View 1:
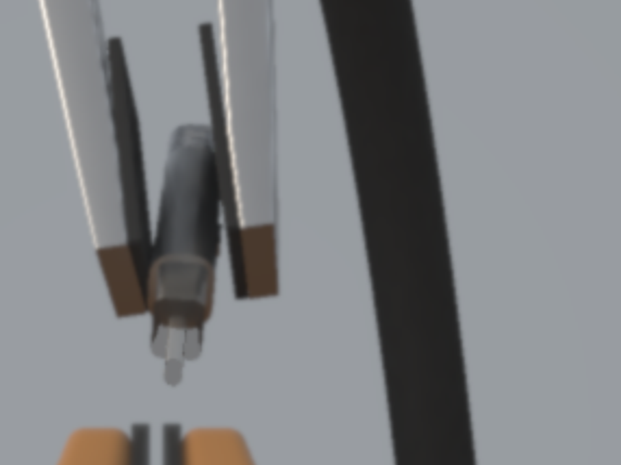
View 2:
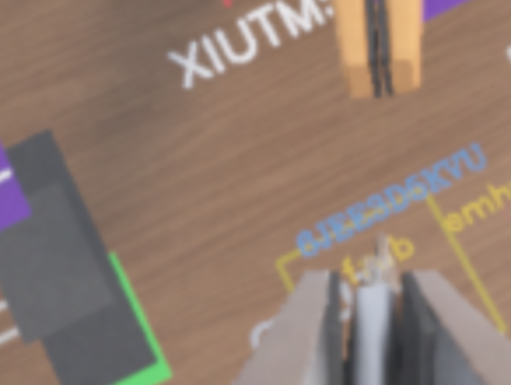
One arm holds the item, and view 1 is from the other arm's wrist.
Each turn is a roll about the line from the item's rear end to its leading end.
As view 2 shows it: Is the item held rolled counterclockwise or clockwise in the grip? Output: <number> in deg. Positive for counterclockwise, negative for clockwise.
+11

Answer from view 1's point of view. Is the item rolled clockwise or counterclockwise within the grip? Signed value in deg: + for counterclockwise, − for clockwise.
-11

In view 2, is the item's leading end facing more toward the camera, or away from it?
away
